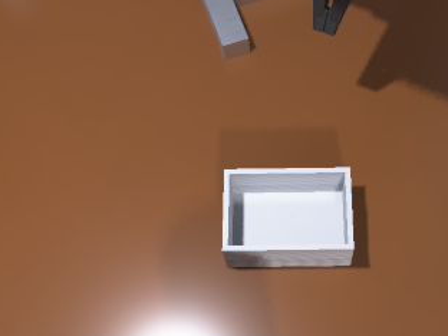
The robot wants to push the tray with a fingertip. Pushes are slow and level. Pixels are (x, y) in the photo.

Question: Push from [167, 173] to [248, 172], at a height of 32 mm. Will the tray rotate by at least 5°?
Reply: Yes
